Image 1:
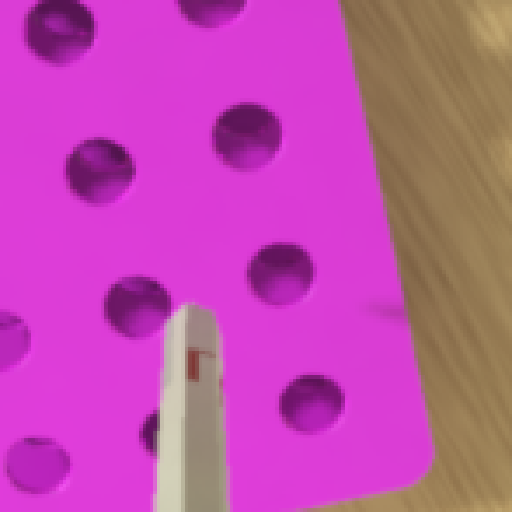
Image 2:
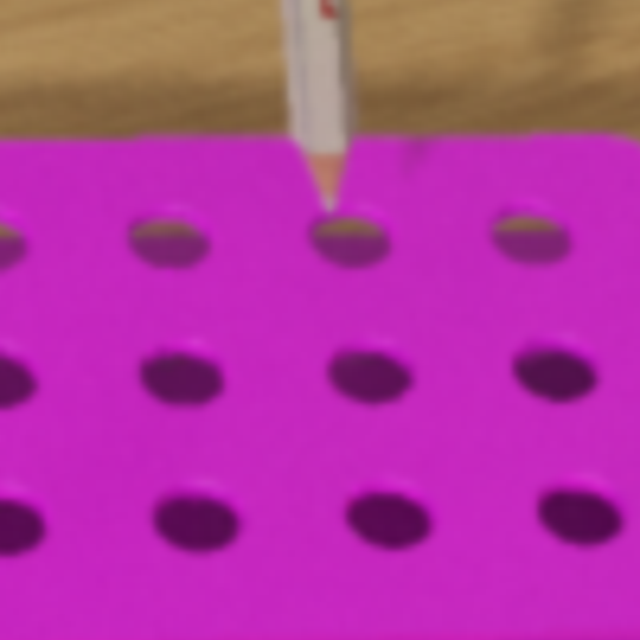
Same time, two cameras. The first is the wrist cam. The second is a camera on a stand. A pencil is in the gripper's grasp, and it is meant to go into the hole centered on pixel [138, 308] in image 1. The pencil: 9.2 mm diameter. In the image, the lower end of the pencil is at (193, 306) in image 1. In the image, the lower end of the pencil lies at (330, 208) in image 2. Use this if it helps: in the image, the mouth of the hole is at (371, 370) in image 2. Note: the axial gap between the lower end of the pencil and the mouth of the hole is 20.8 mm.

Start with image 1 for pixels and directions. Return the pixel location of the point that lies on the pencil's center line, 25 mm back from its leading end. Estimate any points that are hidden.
(193, 348)
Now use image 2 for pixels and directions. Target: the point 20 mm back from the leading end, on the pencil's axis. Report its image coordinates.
(323, 104)
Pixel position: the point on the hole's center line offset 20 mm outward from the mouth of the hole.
(383, 271)
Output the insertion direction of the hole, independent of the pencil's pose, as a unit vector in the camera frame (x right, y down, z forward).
[-0.07, 0.77, 0.64]
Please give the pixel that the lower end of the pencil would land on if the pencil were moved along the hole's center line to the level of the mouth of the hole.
(318, 311)
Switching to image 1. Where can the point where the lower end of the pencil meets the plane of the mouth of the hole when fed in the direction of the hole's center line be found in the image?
(192, 262)
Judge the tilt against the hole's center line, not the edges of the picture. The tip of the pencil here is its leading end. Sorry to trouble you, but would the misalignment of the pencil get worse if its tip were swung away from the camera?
Yes
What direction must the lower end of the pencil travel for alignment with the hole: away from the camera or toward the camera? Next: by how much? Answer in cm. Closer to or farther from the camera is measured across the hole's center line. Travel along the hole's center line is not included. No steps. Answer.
0.93 cm away
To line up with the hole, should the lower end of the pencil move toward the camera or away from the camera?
Away
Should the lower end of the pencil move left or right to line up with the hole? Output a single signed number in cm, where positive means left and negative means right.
0.95
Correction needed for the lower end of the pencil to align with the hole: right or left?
Left
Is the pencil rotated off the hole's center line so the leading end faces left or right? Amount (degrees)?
0.5° right
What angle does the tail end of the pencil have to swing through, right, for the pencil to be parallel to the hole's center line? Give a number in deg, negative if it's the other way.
0.5
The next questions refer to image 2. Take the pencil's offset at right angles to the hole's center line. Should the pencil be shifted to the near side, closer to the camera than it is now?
Yes
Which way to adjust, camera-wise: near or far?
Near.
